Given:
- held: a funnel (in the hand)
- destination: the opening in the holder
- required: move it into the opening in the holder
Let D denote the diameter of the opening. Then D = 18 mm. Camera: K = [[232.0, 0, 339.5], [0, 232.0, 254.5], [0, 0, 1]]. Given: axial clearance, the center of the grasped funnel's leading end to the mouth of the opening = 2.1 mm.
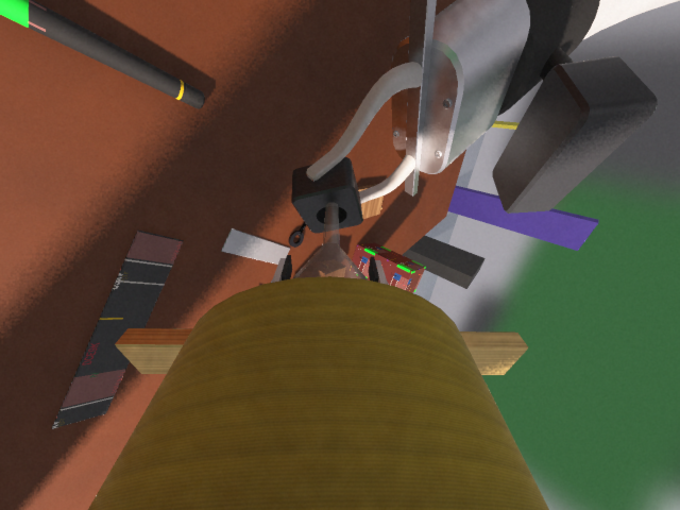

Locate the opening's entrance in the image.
(331, 216)
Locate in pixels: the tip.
(332, 206)
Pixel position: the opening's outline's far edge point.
(332, 224)
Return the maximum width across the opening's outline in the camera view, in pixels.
31 px
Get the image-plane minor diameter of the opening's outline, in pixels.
19 px
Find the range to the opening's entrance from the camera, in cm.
13.7 cm
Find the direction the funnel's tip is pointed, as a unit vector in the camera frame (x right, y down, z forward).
[0.00, -0.88, 0.47]
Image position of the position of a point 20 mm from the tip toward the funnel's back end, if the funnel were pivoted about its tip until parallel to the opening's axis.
(334, 238)
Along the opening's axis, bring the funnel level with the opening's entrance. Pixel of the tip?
(331, 203)
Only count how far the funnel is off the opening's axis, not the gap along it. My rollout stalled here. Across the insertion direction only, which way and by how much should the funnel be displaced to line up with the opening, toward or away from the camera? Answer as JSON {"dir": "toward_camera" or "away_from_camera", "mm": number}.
{"dir": "away_from_camera", "mm": 11.3}
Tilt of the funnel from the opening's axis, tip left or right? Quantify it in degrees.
Right, 4°
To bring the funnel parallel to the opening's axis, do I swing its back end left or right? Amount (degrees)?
Right, 4°
